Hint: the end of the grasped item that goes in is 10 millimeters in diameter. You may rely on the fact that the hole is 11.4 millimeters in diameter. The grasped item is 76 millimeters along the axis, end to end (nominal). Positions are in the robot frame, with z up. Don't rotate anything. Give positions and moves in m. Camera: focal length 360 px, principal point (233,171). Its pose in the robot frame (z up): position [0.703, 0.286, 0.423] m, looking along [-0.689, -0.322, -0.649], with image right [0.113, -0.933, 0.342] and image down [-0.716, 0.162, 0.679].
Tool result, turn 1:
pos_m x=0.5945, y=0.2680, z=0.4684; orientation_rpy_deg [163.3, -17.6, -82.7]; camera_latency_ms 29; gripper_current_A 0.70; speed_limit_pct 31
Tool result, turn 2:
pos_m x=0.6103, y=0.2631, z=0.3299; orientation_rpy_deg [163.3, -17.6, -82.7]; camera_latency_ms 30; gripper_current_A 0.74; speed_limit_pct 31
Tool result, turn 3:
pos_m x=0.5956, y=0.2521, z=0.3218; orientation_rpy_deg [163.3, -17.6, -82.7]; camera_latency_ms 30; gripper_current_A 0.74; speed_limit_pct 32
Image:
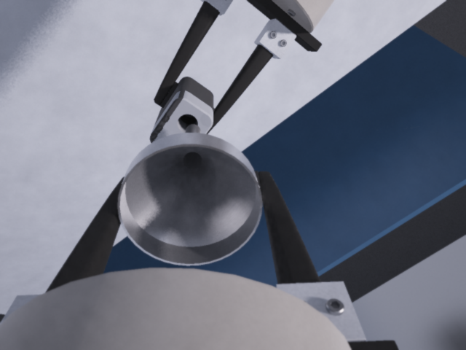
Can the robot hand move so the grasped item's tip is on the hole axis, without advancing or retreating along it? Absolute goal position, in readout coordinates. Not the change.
x=0.5956, y=0.2554, z=0.3206
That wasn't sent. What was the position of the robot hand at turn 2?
x=0.6103, y=0.2631, z=0.3299
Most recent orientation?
[163.3, -17.6, -82.7]
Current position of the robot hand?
x=0.5956, y=0.2521, z=0.3218
